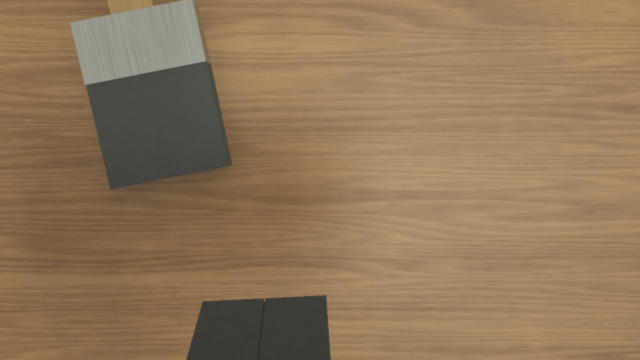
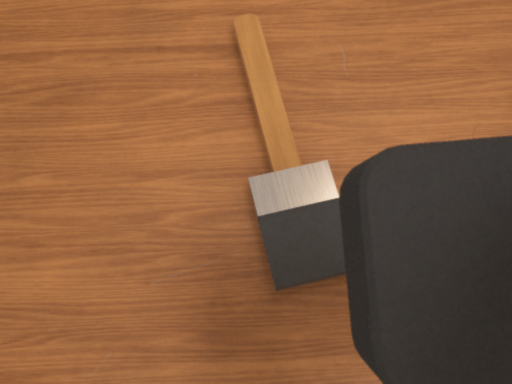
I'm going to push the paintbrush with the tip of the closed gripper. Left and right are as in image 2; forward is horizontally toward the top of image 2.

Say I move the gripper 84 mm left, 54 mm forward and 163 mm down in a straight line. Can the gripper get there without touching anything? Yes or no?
No
